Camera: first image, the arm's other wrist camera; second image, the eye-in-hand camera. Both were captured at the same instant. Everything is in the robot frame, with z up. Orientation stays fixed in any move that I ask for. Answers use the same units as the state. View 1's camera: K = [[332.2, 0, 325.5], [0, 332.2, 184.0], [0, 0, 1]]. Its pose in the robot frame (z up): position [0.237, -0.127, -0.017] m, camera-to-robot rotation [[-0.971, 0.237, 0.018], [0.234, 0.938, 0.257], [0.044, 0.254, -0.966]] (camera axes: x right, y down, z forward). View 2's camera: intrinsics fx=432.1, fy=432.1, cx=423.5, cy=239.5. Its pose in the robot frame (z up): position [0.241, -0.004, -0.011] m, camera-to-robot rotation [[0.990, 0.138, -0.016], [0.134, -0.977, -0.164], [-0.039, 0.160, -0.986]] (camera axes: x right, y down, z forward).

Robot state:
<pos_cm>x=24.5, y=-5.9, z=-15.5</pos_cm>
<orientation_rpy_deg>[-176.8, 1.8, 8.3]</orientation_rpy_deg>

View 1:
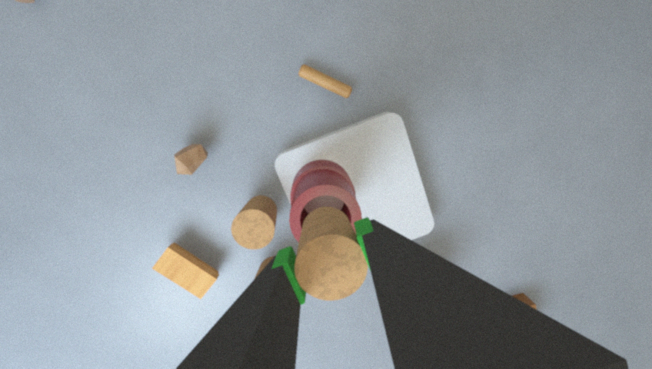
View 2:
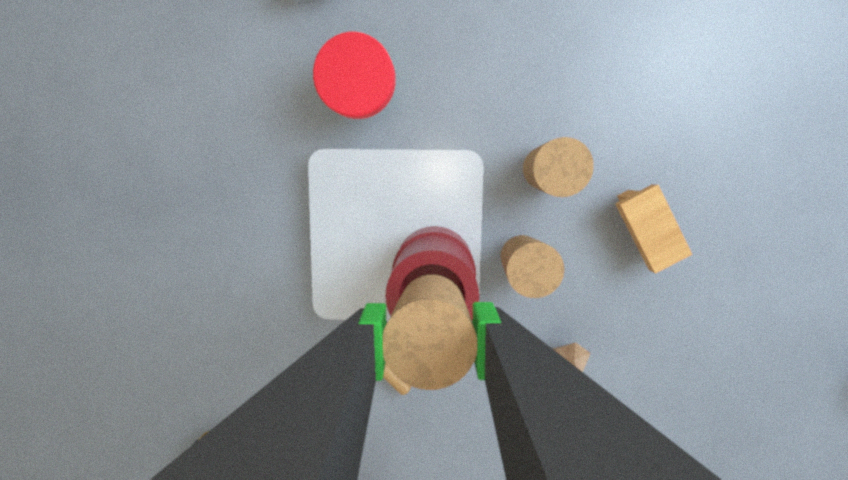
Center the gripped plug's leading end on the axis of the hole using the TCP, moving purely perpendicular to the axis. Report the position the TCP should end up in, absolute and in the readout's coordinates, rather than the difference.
x=24.5, y=-5.9, z=-15.5

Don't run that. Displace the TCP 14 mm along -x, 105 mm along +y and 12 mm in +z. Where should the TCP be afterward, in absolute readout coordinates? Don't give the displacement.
x=23.1, y=4.6, z=-14.3

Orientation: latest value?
[-176.8, 1.8, 8.3]
